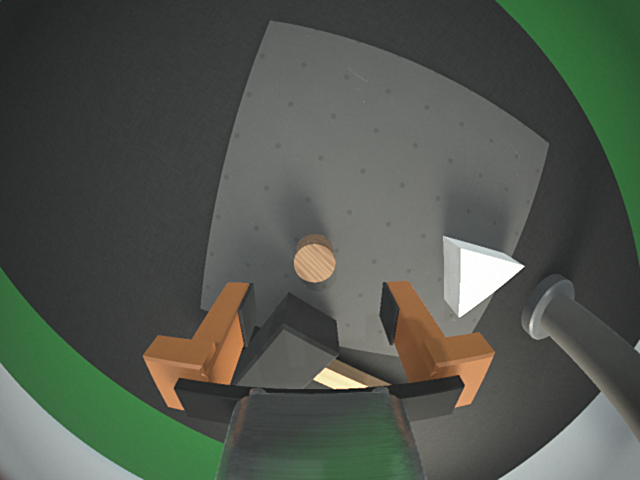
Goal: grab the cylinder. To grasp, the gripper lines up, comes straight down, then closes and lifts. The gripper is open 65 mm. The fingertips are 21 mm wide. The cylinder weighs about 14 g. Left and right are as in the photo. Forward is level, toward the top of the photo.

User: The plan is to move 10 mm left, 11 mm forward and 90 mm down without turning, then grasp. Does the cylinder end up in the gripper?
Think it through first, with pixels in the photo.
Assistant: Open fingertips: [265, 231] and [345, 230]
Their height above the table: 12 mm
Way in: clear.
The fingers overlap it by 16 mm from their tips.
They only catch its edge, so the first finger pushes it aside.
Answer: No.

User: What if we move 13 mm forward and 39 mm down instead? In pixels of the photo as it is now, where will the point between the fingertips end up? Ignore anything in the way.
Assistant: [317, 250]

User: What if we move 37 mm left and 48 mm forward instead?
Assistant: [238, 209]

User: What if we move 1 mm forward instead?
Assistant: [318, 300]

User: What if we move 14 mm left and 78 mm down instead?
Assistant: [299, 249]

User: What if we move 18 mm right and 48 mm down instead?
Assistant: [344, 264]

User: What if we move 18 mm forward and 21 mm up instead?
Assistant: [318, 290]

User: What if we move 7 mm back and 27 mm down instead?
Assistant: [318, 288]

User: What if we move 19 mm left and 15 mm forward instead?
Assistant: [278, 274]
